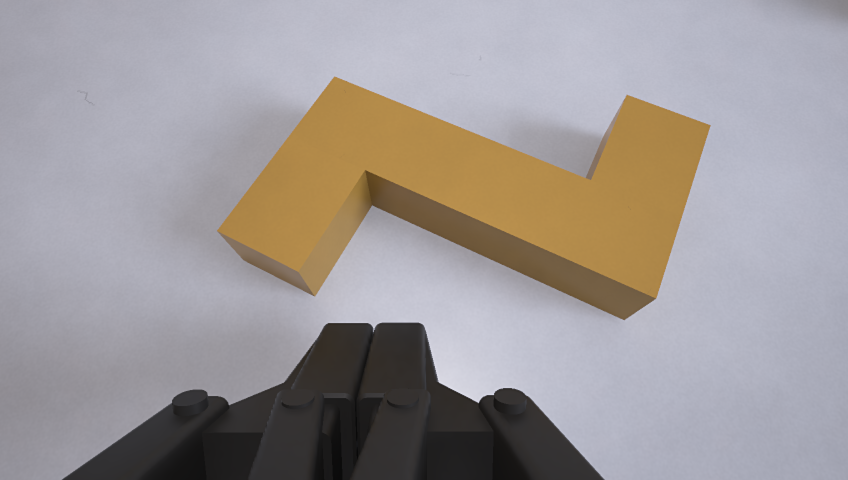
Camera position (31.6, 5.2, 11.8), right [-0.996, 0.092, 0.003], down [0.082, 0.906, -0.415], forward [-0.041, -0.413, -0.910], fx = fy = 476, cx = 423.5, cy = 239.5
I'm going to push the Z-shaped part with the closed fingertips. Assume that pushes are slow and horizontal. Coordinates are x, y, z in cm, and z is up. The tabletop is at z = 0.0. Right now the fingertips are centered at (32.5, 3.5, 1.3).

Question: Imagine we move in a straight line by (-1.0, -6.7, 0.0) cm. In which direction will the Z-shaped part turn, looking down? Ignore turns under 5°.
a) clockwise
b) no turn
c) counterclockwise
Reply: a
